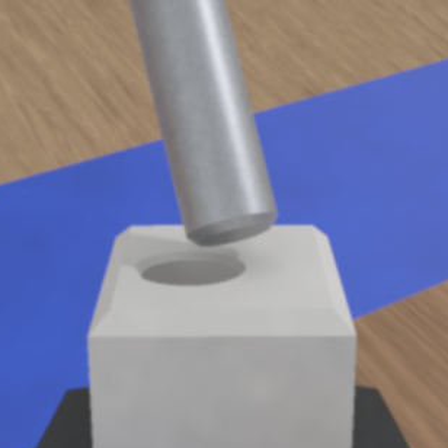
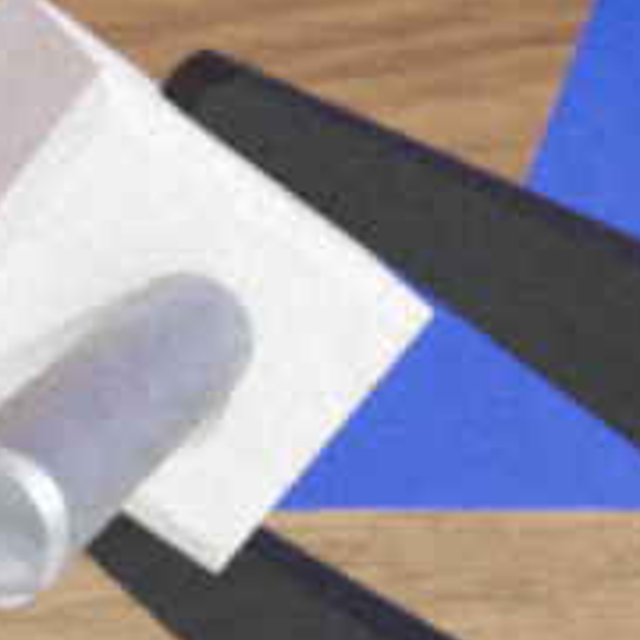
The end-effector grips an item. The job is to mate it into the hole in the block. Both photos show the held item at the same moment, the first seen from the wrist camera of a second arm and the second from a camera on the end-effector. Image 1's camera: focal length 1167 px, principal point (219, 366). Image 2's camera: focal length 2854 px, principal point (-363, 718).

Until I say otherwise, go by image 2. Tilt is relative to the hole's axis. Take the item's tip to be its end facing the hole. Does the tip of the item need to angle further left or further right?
Further left

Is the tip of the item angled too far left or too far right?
Too far right

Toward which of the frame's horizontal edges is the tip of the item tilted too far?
Toward the bottom edge

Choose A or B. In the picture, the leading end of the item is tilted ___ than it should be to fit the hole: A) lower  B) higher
A

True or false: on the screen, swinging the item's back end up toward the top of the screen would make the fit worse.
True

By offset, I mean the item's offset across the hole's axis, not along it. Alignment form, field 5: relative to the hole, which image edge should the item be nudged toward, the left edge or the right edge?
Left edge

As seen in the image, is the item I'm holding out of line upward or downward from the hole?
upward

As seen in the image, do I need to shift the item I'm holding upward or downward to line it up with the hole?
downward

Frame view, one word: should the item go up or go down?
down
